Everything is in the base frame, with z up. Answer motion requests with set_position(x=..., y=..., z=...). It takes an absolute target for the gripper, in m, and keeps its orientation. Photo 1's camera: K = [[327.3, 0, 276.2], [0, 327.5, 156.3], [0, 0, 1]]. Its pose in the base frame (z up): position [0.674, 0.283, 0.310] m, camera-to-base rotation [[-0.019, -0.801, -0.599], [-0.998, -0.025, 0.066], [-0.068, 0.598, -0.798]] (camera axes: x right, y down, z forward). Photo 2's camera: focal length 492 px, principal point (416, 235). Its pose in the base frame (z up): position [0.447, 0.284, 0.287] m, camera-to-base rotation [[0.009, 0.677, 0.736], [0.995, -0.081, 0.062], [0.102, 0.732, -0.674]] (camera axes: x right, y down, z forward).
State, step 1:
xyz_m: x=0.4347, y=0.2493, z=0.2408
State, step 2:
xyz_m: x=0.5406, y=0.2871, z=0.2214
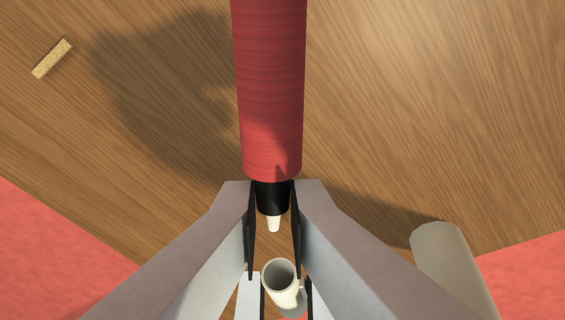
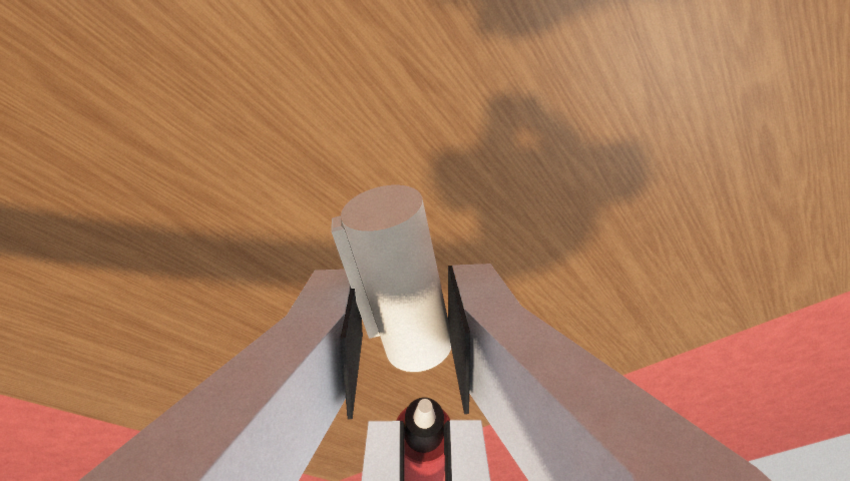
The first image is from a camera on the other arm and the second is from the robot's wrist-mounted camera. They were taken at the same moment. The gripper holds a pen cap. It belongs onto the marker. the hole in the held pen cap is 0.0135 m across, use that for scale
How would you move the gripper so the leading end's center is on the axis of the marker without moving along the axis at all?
set_position(x=0.5412, y=0.2885, z=0.2262)

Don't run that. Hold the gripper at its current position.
set_position(x=0.5406, y=0.2871, z=0.2214)
